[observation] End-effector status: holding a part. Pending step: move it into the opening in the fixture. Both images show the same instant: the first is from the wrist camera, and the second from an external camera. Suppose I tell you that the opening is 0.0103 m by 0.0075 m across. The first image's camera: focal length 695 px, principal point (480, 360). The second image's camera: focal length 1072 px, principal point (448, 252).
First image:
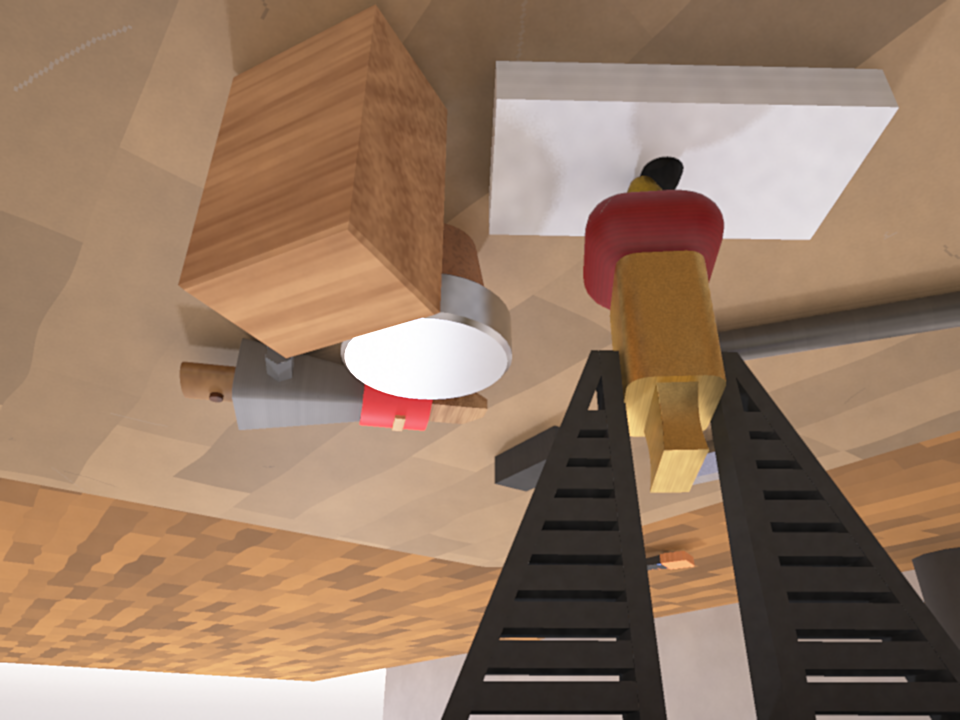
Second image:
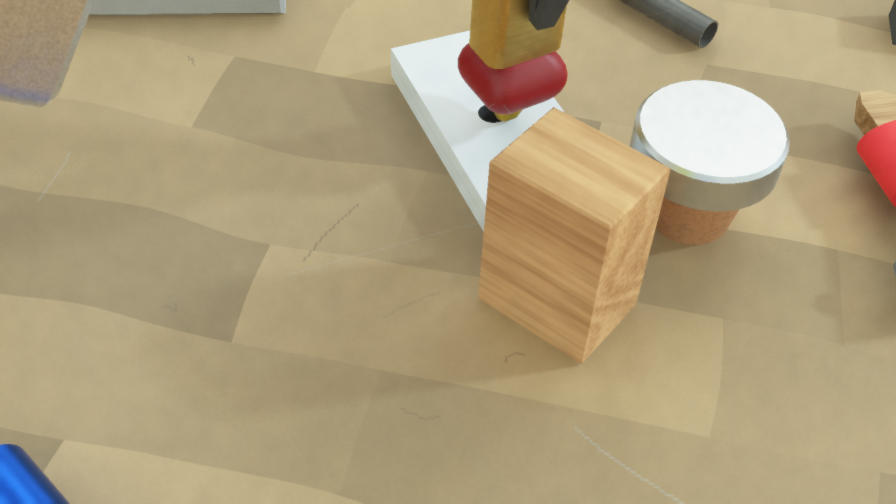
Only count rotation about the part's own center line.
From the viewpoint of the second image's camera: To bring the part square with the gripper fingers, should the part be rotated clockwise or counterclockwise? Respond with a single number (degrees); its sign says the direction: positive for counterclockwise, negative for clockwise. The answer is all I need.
-7
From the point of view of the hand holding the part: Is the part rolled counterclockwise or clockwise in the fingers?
counterclockwise
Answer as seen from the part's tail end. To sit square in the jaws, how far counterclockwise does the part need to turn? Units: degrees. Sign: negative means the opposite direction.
-7
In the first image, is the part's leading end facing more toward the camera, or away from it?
away
